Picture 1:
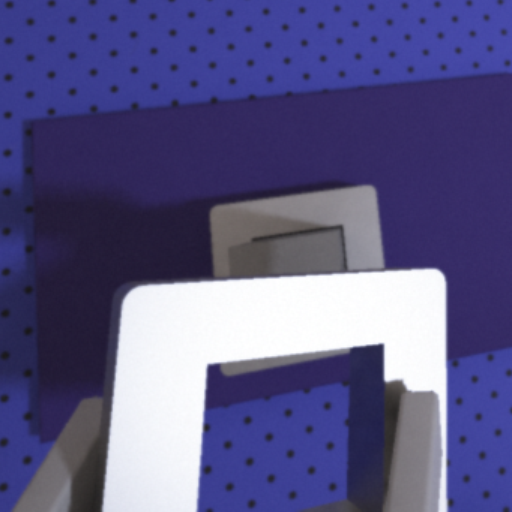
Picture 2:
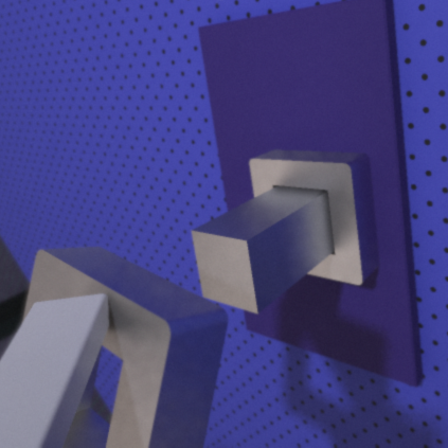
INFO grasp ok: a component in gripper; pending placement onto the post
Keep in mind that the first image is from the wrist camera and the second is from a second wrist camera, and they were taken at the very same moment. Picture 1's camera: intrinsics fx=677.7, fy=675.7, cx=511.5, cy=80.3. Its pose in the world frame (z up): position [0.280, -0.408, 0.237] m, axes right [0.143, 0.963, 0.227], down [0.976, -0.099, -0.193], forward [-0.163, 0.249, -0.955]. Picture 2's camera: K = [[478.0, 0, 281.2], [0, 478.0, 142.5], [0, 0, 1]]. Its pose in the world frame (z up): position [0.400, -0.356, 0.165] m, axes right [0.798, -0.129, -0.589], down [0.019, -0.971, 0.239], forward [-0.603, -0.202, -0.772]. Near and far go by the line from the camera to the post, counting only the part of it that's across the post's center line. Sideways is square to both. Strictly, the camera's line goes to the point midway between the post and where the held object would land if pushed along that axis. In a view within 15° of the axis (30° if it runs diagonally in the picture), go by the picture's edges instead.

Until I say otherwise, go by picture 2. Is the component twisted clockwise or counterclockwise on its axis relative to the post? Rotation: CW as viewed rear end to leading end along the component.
Clockwise
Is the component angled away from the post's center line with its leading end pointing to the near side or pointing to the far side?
Far side
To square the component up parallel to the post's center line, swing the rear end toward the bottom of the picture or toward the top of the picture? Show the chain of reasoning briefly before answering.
Leading end at (133, 377)
10 mm back along its center line: (93, 390)
If it were straight, that would be at (93, 407)
The difference has a component of 14.3 px toward the top of the picture
At about 5.0 px/mm, that's 14.3 / 5.0 = 2.9 mm
Its rear end leans asin(2.9 / 10) = 17° that way, so its leading end points toward the bottom of the picture
Answer: Down
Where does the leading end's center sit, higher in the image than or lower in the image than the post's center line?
Lower
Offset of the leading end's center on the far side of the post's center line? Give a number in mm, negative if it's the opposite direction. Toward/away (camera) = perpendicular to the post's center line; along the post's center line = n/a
-13.1
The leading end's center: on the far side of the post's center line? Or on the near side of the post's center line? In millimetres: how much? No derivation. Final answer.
Near side, 13.1 mm
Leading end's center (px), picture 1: (269, 427)
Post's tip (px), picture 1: (288, 292)
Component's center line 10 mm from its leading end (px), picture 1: (288, 441)
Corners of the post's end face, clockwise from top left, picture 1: (227, 247), (337, 231), (347, 337), (236, 358)
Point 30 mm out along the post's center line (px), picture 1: (274, 309)
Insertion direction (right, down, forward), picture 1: [-0.23, 0.19, 0.95]
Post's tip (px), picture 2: (223, 270)
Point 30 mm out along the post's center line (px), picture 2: (147, 320)
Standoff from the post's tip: 46.3 mm
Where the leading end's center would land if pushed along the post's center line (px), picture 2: (262, 281)
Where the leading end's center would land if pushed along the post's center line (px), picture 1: (293, 366)
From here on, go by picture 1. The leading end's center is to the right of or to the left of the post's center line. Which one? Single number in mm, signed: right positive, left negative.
2.1
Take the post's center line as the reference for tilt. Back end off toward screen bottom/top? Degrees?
Toward screen top, 2°
